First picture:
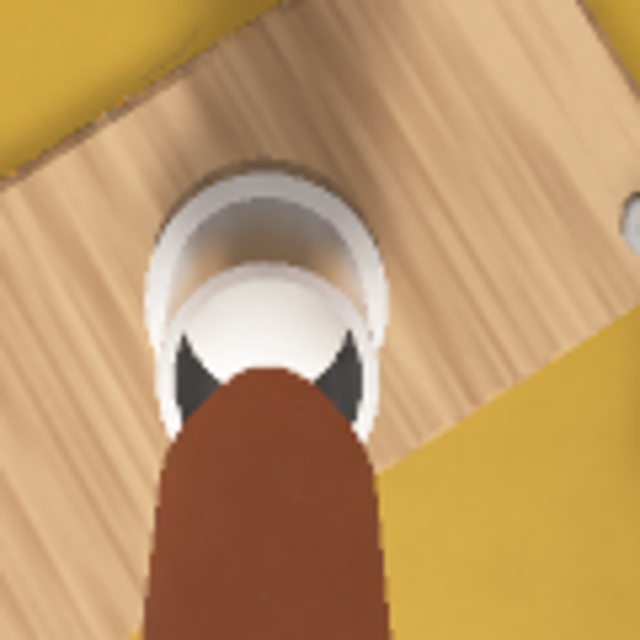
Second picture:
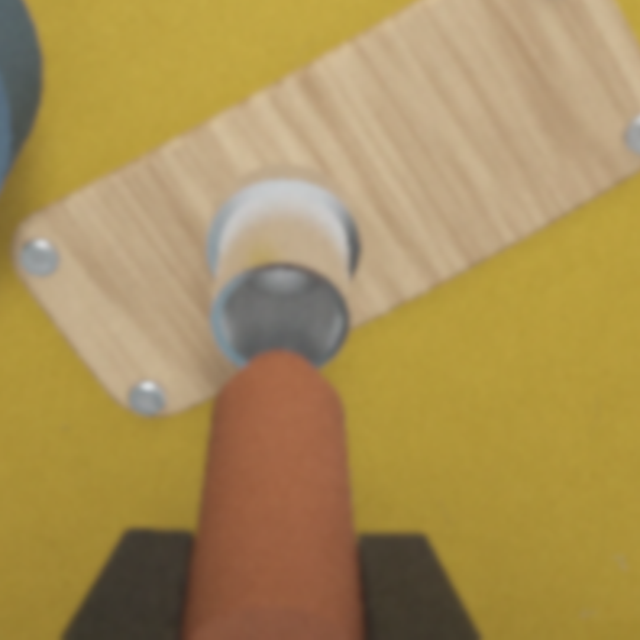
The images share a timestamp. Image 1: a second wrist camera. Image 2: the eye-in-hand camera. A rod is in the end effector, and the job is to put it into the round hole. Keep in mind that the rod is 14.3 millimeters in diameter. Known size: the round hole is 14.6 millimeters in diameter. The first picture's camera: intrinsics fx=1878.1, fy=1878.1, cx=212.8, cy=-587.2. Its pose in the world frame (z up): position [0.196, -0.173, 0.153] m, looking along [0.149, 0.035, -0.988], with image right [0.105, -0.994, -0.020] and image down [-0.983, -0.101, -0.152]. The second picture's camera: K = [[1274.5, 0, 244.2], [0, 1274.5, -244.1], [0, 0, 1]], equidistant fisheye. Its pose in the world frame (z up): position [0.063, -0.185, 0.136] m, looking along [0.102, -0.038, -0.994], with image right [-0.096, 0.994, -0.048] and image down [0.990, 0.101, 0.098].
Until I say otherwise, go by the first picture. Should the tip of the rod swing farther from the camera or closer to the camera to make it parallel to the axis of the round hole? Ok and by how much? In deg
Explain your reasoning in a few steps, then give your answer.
If it were straight, the rod would be seen about 20° from end-on
It's seen about 27° from end-on
Its rear end leans 27 - 20 = 7° farther from the camera, so its tip points closer to the camera
Answer: farther, 7°

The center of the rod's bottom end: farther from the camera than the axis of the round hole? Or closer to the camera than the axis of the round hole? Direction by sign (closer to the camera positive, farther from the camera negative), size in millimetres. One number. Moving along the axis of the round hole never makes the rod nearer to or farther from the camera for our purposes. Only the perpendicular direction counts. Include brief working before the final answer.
The first picture: tip at [268, 427], round hole at [268, 380]
The second picture: tip at [278, 384], round hole at [280, 321]
Let g be the gap along the axis, d the offset away from the first picture's camera, and s the offset to the right in the first picture
s ≈ -0.1 mm
In the first picture it looks 2.9 mm out along the axis: 0.32 g + 0.95 d = 2.9
In the second picture it looks 7.4 mm out along the axis: 0.52 g - 0.86 d + 0.05 s = 7.4
Solving: g = 12.4 mm, d = -1.1 mm
Answer: 1.1
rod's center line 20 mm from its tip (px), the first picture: [266, 600]
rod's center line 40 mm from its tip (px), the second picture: [274, 584]
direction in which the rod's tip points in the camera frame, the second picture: [0.03, 0.03, 1.00]
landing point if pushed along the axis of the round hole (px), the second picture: [281, 329]
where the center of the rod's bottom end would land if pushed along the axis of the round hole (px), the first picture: [266, 365]

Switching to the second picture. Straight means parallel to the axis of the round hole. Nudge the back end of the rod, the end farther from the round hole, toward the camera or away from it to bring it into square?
Away from it

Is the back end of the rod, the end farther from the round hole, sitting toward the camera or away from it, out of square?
Toward the camera
